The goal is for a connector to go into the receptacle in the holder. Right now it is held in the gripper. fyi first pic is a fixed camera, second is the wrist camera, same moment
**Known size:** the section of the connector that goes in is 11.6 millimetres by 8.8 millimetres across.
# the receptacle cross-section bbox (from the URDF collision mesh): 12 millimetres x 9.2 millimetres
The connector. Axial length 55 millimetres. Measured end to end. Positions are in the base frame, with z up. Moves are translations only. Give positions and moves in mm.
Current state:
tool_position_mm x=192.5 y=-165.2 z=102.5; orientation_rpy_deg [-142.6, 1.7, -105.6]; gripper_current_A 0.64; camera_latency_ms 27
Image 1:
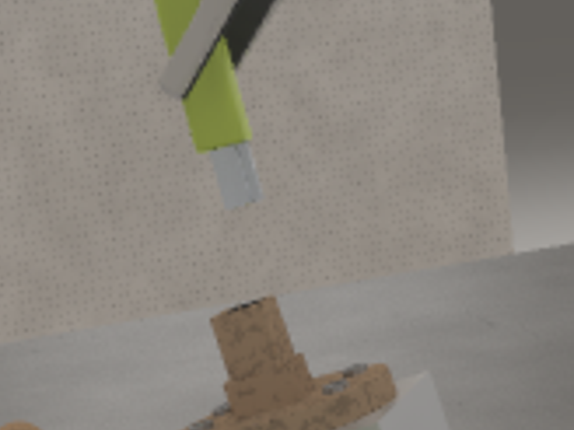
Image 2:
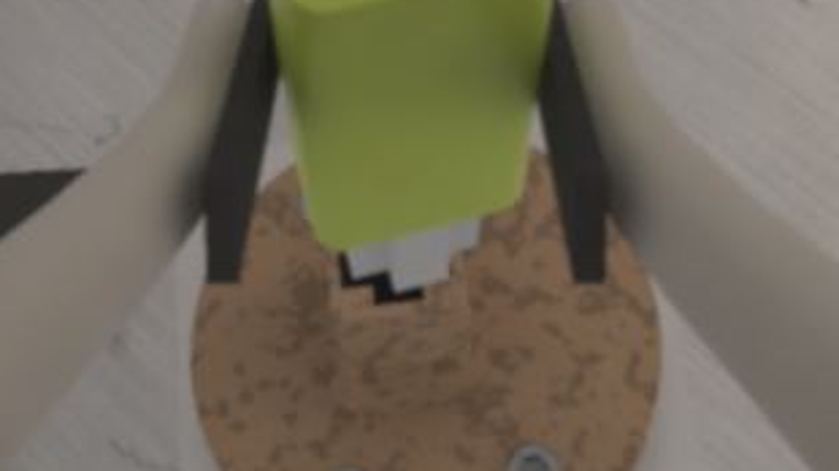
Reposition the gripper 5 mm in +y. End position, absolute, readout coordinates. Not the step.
x=192.5 y=-160.2 z=102.5
